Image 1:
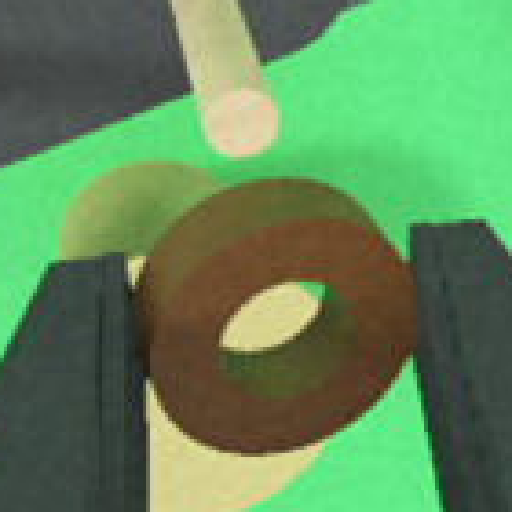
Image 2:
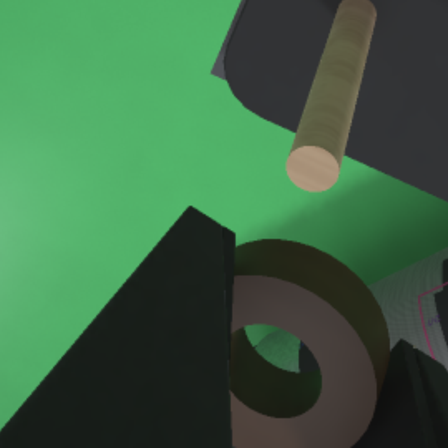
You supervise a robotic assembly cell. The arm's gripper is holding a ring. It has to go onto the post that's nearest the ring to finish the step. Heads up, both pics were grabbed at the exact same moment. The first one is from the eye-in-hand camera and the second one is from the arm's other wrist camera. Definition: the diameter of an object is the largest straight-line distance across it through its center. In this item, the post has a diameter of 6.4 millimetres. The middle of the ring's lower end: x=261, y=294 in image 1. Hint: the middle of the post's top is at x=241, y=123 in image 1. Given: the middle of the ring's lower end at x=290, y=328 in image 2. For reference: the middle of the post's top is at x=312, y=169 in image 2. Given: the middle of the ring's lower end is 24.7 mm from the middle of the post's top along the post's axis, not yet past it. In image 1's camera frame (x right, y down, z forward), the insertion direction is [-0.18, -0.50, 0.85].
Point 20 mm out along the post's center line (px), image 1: x=279, y=248
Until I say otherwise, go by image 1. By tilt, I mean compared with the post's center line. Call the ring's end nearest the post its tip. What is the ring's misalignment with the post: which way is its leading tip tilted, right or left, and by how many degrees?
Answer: Left, 9 degrees
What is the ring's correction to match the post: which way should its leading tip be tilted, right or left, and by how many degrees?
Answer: Right, 9 degrees
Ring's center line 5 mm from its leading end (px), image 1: x=283, y=333
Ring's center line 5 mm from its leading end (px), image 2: x=274, y=363
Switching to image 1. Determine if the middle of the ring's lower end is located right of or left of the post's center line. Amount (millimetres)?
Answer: Left, 2.2 mm
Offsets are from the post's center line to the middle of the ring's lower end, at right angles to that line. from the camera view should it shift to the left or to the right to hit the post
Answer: to the right
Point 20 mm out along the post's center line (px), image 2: x=279, y=284
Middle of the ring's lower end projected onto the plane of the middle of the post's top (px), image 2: x=329, y=176
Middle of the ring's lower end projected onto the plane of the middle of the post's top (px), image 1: x=217, y=132
